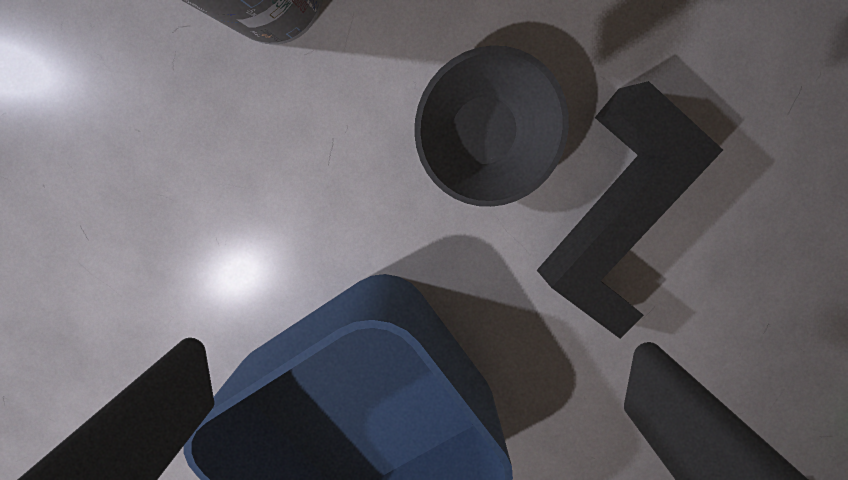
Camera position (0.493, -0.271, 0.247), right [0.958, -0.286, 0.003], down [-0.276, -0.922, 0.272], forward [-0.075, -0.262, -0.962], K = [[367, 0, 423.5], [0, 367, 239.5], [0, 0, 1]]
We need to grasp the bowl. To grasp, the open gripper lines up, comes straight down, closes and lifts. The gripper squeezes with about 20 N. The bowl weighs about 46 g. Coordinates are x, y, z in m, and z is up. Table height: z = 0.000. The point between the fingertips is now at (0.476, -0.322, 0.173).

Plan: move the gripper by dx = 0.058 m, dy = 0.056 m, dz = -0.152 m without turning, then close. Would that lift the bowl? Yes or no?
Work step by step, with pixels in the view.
Open fingertips: (405, 105) and (572, 107)
Their height above the table: 0.021 m
Way in: clear.
The fingers overlap it by 0.009 m from their tips.
Width at the pads: 0.085 m
Once gripped, the pads press on it about 10° from head-on.
Weight: about 46 g
Center of mass: (486, 131), 0.014 m horizontally from the middle of where it's gripped
The pads can hold that.
Answer: Yes
